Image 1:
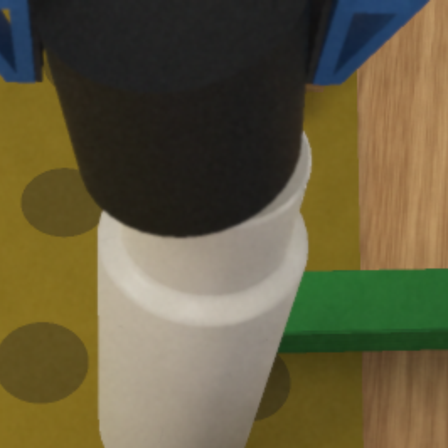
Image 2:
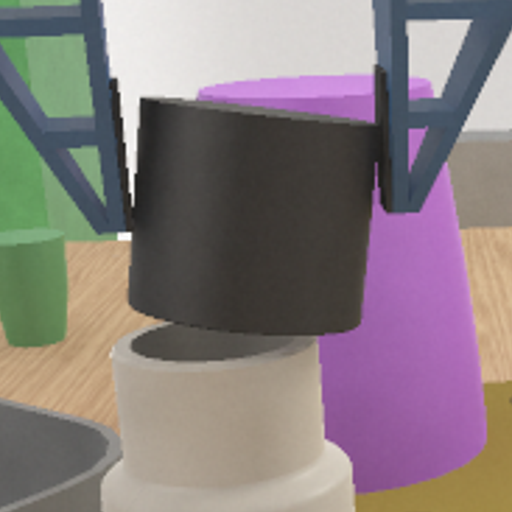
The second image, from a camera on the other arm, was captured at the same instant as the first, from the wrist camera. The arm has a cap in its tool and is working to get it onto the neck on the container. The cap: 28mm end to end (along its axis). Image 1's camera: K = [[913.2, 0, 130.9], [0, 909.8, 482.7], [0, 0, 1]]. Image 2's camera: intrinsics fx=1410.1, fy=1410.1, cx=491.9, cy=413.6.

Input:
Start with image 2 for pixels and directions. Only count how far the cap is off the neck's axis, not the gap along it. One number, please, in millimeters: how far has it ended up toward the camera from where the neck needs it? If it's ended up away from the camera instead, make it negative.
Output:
-1.7 mm
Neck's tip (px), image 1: [217, 150]
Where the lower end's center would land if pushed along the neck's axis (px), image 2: [247, 332]
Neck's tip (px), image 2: [215, 338]
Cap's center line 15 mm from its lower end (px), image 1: [179, 64]
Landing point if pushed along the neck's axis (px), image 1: [186, 158]
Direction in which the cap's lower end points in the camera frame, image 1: [0.13, 0.33, 0.93]
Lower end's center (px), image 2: [245, 312]
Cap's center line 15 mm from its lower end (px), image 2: [254, 204]
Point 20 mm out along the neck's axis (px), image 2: [201, 193]
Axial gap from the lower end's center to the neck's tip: 2.9 mm

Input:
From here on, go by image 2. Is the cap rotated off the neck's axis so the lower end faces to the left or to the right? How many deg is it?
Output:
9° left

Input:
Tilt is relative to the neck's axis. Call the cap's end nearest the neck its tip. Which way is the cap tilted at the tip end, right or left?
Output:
Left

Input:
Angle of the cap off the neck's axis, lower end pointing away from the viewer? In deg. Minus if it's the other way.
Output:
-4

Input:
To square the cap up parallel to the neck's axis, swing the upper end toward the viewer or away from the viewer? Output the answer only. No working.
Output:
Toward
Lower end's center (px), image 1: [188, 143]
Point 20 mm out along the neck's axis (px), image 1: [235, 35]
